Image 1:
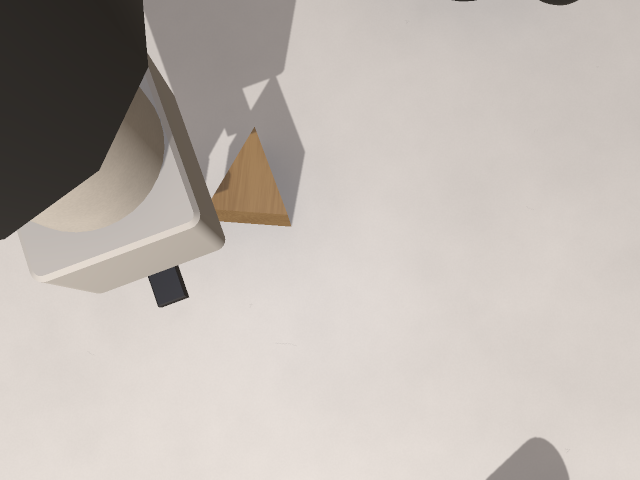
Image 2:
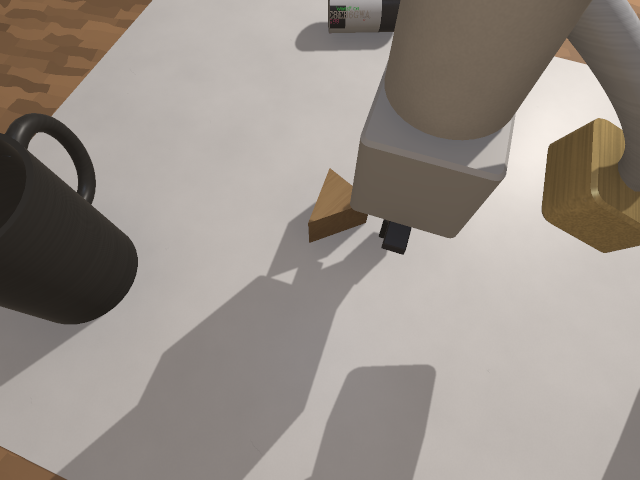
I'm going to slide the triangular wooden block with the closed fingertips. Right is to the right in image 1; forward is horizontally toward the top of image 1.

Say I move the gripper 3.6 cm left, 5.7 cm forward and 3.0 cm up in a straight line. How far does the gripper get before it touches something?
All the way
